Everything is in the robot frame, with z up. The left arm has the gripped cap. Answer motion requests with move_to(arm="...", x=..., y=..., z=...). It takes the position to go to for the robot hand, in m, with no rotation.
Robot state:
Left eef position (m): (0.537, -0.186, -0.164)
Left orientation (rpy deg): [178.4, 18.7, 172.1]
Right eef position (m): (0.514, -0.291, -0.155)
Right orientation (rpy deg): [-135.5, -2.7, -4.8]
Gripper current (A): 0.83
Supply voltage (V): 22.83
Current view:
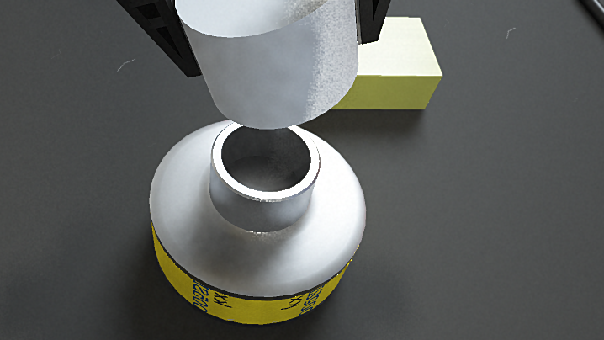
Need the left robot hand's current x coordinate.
0.537 m
